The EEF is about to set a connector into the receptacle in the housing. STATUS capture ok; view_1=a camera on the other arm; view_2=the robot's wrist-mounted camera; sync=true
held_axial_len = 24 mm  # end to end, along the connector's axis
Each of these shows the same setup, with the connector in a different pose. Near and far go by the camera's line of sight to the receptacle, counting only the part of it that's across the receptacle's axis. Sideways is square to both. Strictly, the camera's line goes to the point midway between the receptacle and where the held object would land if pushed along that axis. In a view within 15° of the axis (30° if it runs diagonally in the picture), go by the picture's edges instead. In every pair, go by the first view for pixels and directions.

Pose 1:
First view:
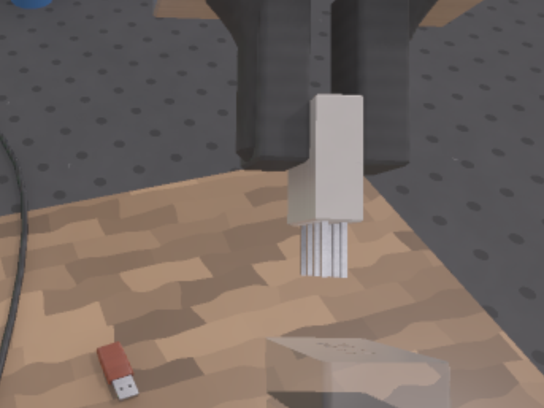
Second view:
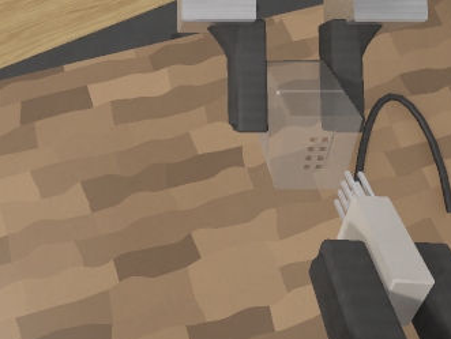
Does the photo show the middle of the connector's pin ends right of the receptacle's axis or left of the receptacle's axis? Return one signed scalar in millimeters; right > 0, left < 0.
-2.6

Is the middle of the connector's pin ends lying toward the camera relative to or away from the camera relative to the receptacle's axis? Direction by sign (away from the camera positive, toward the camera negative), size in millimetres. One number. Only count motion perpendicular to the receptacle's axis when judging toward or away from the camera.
-1.5

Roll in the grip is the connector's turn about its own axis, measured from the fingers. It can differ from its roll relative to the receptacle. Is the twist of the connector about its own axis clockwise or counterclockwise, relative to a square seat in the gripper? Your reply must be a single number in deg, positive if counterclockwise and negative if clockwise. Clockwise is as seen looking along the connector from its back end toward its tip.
-3

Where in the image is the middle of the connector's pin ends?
[322, 276]

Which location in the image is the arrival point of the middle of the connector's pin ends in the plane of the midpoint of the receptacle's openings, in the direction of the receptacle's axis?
[324, 348]

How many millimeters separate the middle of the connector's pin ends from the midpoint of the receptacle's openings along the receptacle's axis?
9.9 mm

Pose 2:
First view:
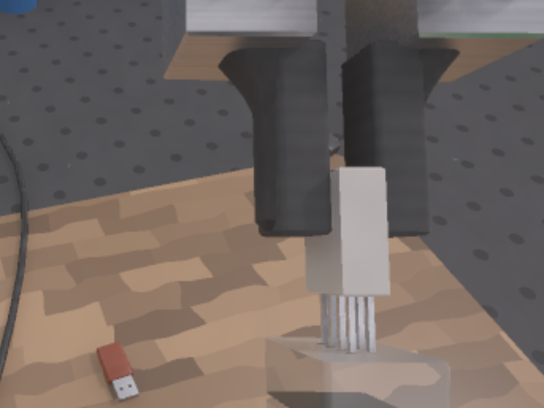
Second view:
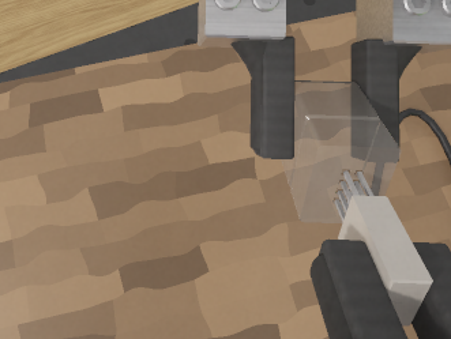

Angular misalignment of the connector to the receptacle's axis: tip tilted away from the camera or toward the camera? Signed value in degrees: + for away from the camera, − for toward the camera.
0

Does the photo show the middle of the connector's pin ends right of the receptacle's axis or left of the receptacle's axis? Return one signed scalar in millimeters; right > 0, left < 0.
0.2

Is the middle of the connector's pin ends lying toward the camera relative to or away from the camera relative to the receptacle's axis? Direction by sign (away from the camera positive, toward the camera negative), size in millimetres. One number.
-0.1

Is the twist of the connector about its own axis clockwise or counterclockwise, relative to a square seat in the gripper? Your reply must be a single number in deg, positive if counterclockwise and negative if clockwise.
0

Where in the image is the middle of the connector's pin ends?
[346, 347]

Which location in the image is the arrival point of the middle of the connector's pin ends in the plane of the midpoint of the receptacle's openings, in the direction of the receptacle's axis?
[346, 348]

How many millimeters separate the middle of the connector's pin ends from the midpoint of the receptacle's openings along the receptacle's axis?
0.2 mm

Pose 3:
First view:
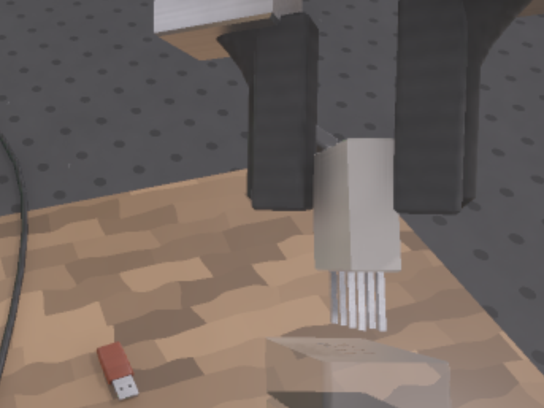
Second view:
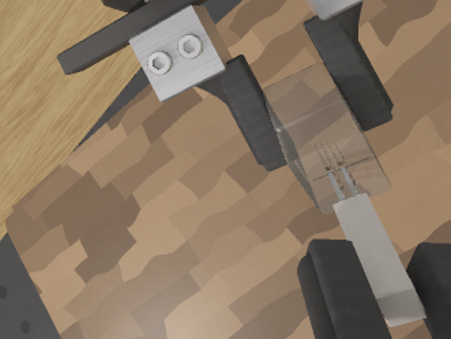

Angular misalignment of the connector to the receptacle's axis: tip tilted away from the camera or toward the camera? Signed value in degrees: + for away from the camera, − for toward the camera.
0

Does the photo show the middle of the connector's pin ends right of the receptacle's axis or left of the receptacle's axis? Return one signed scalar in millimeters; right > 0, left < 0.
1.5

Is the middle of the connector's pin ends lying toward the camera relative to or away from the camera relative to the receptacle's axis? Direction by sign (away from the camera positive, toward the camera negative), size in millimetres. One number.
-2.7

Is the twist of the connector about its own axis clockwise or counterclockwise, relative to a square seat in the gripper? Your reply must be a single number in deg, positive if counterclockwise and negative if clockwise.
32

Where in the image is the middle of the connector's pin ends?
[356, 326]

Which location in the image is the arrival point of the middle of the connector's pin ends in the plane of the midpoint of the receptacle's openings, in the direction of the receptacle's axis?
[357, 352]

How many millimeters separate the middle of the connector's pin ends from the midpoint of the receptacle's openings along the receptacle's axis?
3.4 mm
